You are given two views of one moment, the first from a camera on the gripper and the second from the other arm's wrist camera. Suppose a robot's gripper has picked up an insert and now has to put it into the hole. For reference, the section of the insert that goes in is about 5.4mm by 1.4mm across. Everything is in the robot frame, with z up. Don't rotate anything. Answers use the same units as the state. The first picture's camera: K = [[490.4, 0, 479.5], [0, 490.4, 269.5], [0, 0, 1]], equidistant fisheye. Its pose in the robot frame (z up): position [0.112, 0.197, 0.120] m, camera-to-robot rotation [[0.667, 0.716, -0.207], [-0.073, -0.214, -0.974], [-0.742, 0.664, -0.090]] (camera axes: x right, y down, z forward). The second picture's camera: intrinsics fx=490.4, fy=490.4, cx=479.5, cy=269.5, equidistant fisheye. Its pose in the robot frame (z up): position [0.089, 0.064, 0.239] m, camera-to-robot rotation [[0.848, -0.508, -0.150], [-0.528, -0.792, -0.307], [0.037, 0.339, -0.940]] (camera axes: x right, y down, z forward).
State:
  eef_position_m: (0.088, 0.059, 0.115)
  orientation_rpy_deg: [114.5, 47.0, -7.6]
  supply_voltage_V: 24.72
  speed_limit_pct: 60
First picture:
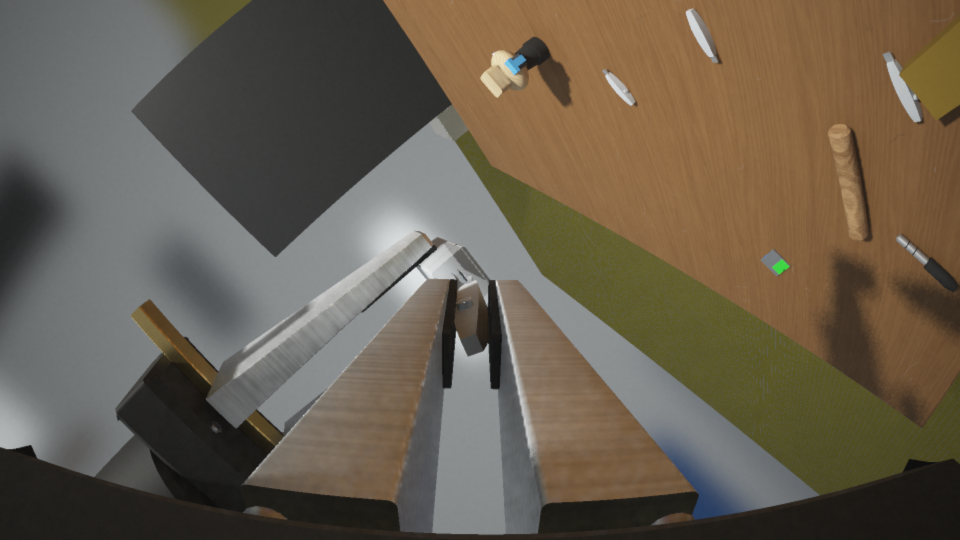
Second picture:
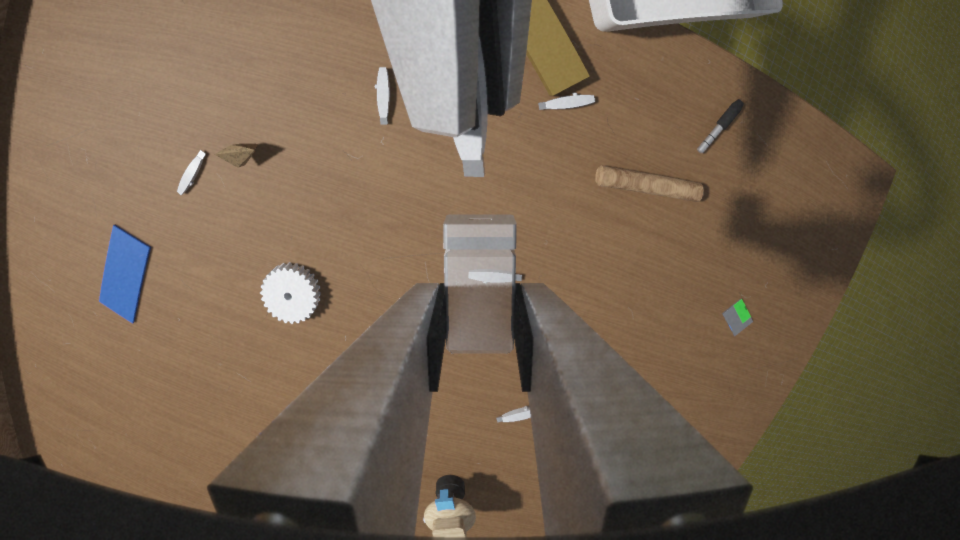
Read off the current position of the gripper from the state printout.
(0.088, 0.059, 0.115)
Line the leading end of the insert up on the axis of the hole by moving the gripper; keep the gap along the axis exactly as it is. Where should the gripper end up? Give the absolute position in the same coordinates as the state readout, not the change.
(0.089, 0.058, 0.115)
